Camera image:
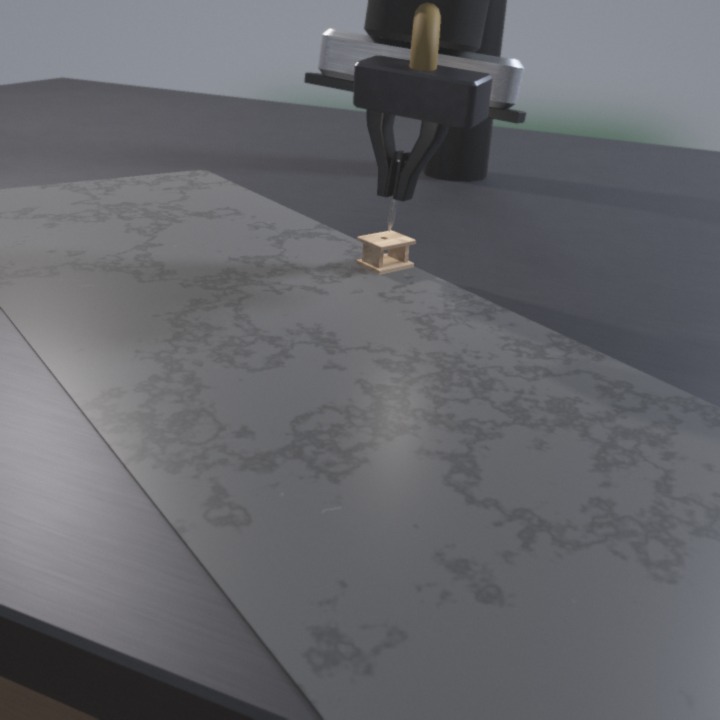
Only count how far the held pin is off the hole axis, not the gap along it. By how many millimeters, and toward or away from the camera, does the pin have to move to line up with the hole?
4 mm toward the camera.
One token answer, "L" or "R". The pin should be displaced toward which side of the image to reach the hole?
L
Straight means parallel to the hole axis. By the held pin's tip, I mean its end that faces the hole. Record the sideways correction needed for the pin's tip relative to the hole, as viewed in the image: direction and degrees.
Right, 6.1°
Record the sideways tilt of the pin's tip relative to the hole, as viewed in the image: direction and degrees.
Left, 6.1°
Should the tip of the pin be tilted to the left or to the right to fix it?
The tip should be tilted to the right.
